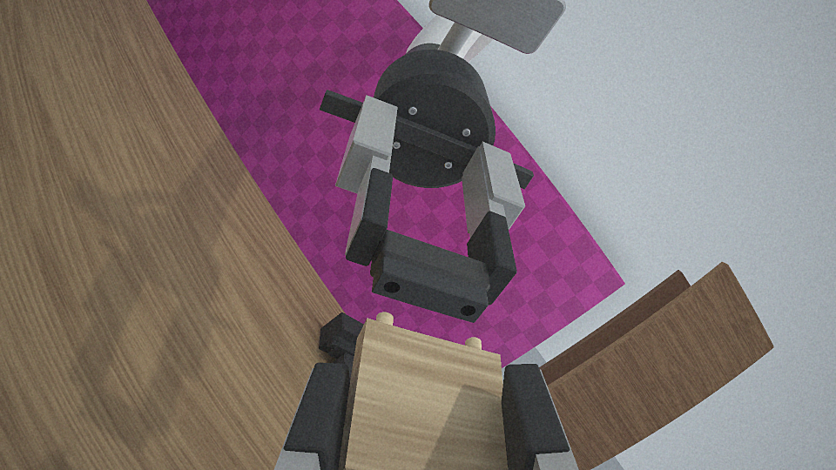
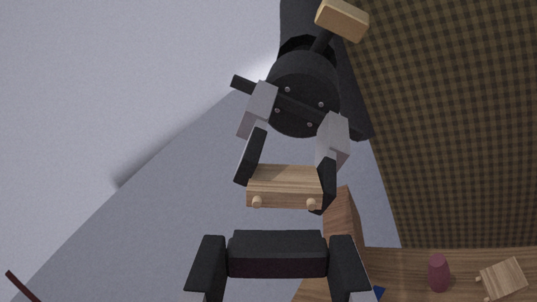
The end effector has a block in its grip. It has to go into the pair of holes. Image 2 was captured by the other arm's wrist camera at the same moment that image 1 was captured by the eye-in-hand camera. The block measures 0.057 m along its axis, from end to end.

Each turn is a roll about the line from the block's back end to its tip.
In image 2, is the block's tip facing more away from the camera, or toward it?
Toward
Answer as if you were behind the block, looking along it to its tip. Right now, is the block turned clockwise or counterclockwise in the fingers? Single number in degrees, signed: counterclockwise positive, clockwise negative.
-22
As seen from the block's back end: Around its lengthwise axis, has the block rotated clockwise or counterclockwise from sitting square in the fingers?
Clockwise
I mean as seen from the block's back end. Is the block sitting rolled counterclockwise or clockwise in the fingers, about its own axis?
Clockwise
